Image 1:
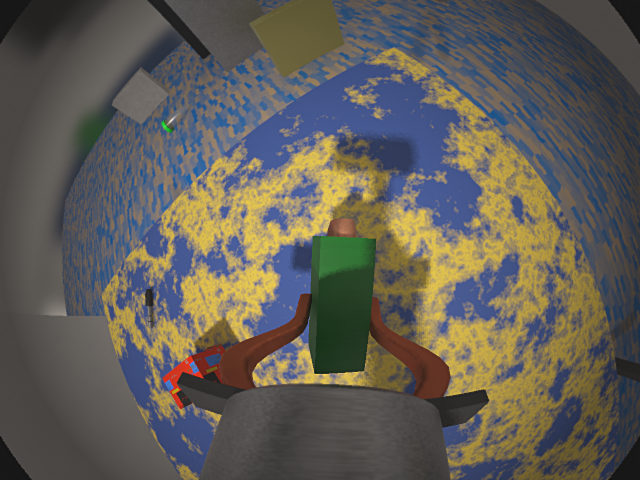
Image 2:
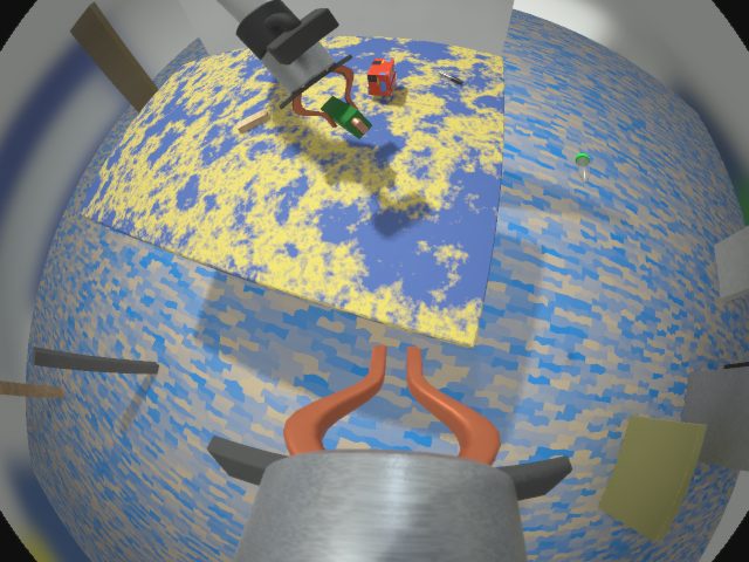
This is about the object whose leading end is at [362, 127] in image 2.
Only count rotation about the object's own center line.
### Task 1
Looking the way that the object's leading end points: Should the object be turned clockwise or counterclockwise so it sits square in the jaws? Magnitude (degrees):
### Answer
counterclockwise, 12.2°
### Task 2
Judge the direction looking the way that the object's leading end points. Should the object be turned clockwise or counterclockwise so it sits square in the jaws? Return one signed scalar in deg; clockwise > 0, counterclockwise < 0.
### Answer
-12.2
